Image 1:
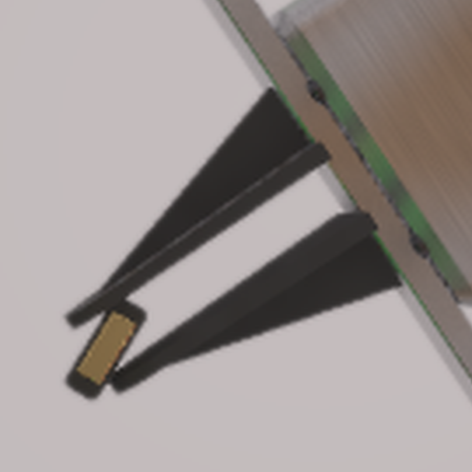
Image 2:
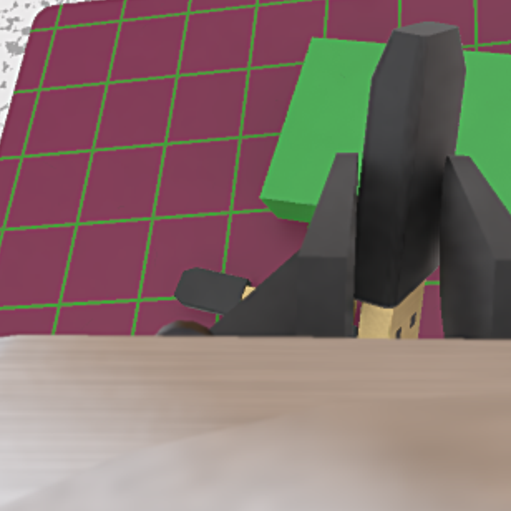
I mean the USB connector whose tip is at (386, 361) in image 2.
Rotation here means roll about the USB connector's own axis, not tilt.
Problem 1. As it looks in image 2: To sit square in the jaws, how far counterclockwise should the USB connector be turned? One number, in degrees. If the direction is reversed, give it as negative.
24

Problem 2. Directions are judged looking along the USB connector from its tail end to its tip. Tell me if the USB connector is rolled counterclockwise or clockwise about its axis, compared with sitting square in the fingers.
clockwise

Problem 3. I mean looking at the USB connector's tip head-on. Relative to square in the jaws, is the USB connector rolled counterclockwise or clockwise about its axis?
counterclockwise

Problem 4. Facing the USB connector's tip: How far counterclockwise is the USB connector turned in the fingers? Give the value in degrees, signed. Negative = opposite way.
24
